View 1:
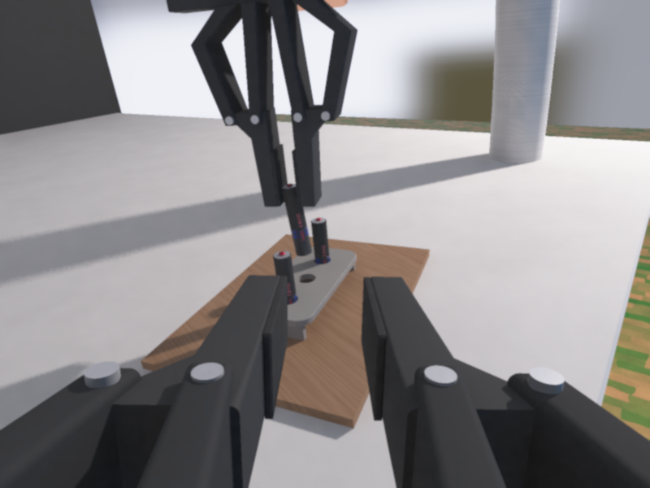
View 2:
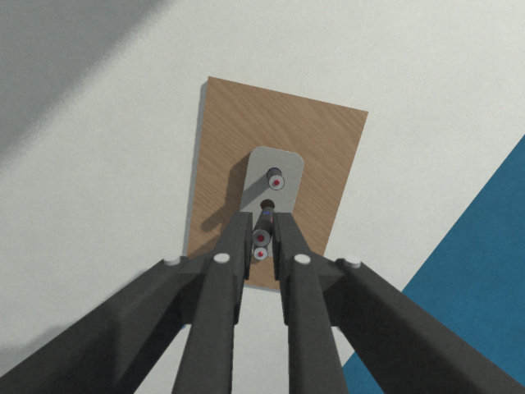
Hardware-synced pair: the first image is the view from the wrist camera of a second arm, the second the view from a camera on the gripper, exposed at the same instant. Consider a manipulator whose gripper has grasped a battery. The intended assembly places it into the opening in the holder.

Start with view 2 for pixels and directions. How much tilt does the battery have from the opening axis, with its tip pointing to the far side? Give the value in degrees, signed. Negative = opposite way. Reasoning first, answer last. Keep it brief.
If it were straight, the battery would be seen about 20° from end-on
It's seen about 17° from end-on
Its tail end leans 20 - 17 = 3° to the near side, so its tip points to the far side
Answer: 3
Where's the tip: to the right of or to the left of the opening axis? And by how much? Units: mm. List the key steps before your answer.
Tip at [268, 213], opening at [267, 206]
Gap along the axis ≈ 18.3 mm
Pushed straight in, it lands at [267, 205]
Its miss has a component of 0.5 px right
Scale that way ≈ 1.24 px/mm
Offset = 0.5 / 1.24 = 0.4 mm
Answer: Right, 0.4 mm
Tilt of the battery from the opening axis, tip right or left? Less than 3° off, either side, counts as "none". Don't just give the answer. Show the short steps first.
Tip at [268, 213]
30 mm back along its center line: [263, 228]
If it were straight, that would be at [269, 231]
The difference has a component of 5.5 px left
At about 1.72 px/mm, that's 5.5 / 1.72 = 3.2 mm
Its tail end leans asin(3.2 / 30) = 6° that way, so its tip points right
Answer: Right
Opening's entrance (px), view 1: [306, 278]
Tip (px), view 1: [304, 253]
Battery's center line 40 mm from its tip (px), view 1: [291, 192]
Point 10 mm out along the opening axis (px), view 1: [305, 264]
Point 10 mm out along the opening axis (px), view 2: [267, 210]
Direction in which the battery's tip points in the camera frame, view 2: [0.11, -0.21, 0.97]
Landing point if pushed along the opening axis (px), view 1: [307, 278]
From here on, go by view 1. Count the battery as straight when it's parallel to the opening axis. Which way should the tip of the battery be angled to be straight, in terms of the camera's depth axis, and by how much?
Away from the camera, 5°
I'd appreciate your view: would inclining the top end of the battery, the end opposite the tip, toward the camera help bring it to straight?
Yes
